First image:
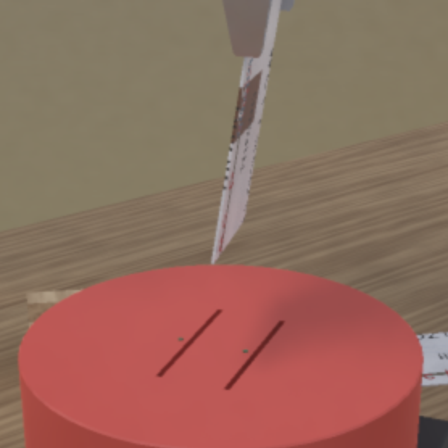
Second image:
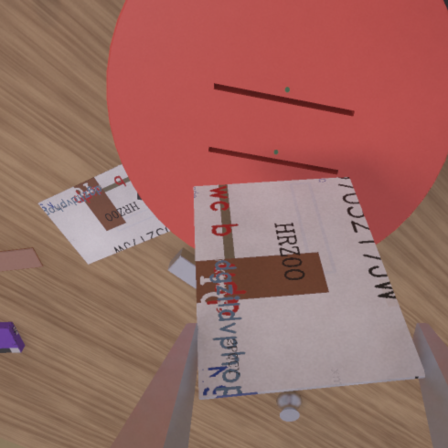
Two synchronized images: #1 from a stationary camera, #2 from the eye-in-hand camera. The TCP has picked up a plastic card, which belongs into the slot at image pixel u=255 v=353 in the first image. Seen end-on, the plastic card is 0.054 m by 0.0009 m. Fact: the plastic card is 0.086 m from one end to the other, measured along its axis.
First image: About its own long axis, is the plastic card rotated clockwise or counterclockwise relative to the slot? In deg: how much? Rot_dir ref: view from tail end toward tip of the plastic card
Counterclockwise, 10°
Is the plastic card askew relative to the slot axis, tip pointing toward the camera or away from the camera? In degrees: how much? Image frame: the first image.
Toward, 5°
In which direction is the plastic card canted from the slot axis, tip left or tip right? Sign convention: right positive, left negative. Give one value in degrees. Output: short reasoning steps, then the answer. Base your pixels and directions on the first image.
Tip at (228, 240)
50 mm back along its center line: (253, 90)
If it were straight, that would be at (228, 92)
The difference has a component of 24.6 px right
At about 3.2 px/mm, that's 24.6 / 3.2 = 7.7 mm
Its tail end leans asin(7.7 / 50) = 9° that way, so its tip points left
So: -9
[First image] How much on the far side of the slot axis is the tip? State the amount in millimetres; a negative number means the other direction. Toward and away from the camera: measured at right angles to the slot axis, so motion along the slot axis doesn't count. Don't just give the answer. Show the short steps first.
The first image: tip at (228, 240), slot at (255, 353)
The second image: tip at (272, 182), slot at (274, 160)
Let g be the gap along the axis, d the offset away from the first image's camera, and s the offset to the right in the first image
s ≈ -9.4 mm
In the first image it looks 37.0 mm out along the axis: 0.89 g + 0.46 d + 0.01 s = 37.0
In the second image it looks -0.6 mm across the axis (right is positive): 0.98 d + 0.19 s = -0.6
Solving: g = 41.1 mm, d = 1.2 mm
So: 1.2
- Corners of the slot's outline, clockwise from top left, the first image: (279, 320), (285, 321), (229, 390), (223, 388)
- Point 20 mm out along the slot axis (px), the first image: (256, 300)
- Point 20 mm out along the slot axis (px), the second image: (274, 181)
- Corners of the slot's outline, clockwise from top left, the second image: (209, 146), (338, 169), (336, 174), (208, 151)
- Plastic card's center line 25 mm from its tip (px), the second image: (281, 227)
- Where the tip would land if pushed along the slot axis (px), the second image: (272, 137)
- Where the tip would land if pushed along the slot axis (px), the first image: (228, 351)
